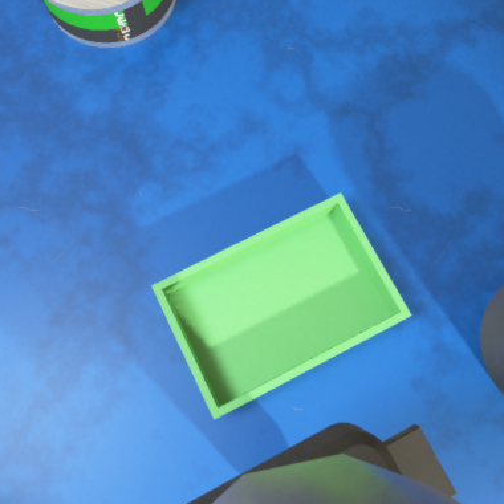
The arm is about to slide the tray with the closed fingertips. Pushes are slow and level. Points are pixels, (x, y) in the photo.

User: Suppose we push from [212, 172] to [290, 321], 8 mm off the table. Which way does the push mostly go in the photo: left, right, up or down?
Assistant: down

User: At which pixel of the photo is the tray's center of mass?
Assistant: [279, 303]

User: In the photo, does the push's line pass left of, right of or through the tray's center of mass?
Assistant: Through it

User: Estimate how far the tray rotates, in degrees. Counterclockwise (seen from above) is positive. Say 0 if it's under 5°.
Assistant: 0
